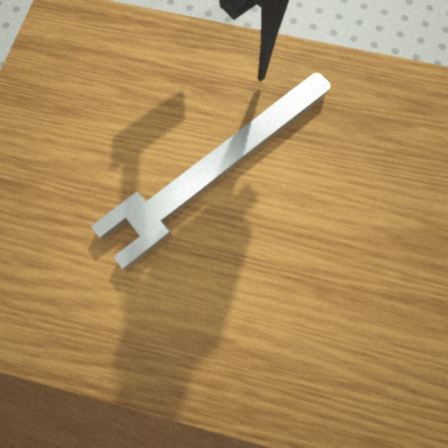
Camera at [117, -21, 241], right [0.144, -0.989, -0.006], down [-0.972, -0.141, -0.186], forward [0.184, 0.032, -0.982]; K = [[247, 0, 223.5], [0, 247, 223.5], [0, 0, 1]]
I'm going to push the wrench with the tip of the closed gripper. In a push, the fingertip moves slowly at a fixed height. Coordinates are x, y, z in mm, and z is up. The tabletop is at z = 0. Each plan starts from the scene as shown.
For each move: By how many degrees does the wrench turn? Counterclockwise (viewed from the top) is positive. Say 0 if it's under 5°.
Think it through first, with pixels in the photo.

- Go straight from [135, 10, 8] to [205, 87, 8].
Center of mass: [212, 168]
Path: [195, 247] to [130, 166]
Looking along the push, its line passes 63 mm left of the center of mass.
Pushing on the left turns it clockwise.
Answer: -24

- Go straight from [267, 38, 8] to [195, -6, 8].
Center of mass: [212, 168]
Path: [189, 118] to [221, 189]
Looking along the push, its line passes 1 mm right of the center of mass.
That leaves almost no lever to turn it.
Answer: 0
